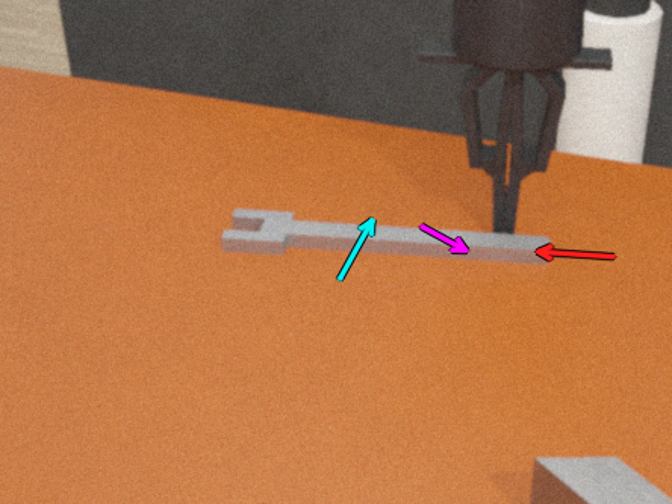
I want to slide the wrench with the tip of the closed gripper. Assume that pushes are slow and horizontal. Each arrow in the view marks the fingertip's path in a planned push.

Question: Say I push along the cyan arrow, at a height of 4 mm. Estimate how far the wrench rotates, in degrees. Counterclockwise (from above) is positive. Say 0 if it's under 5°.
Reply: -19
